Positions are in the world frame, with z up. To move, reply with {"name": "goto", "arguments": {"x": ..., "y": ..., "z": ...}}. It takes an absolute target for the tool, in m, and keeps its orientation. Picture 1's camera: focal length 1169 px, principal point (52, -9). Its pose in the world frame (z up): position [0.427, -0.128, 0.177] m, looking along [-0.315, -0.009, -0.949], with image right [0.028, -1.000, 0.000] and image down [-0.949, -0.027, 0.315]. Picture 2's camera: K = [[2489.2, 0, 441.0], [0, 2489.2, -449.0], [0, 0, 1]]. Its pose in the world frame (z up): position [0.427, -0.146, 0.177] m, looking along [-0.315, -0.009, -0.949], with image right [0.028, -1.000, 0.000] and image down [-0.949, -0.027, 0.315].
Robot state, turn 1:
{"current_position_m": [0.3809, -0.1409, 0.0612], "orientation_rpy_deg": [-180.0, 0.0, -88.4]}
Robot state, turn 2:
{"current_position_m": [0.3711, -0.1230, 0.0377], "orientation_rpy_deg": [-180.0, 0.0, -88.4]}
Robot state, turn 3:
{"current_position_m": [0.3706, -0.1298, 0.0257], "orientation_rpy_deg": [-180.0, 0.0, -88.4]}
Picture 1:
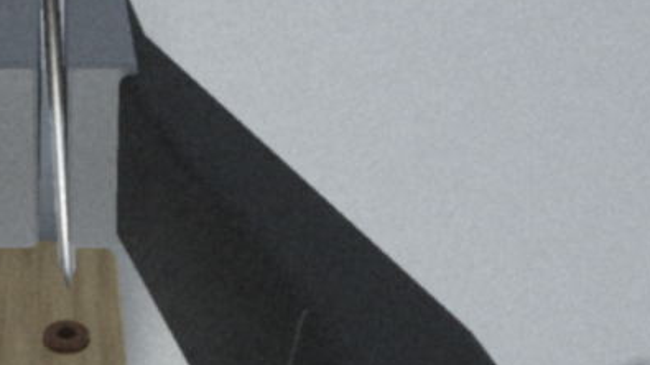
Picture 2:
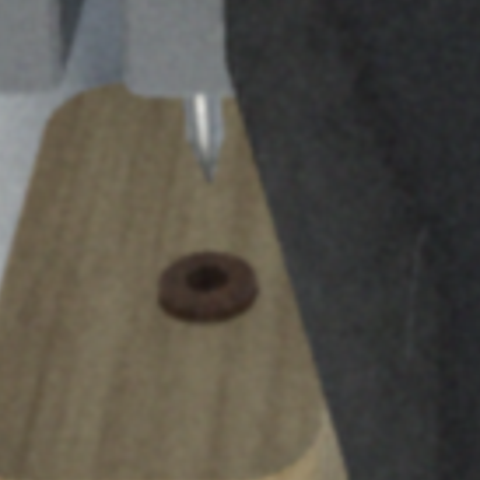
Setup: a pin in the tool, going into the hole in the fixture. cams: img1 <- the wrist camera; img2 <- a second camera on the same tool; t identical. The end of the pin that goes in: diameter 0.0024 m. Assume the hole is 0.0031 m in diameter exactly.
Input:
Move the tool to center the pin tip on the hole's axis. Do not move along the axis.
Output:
{"name": "goto", "arguments": {"x": 0.3706, "y": -0.1295, "z": 0.0262}}

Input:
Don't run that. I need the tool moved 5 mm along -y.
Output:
{"name": "goto", "arguments": {"x": 0.3706, "y": -0.1348, "z": 0.0257}}

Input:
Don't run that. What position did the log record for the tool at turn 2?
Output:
[0.3711, -0.1230, 0.0377]
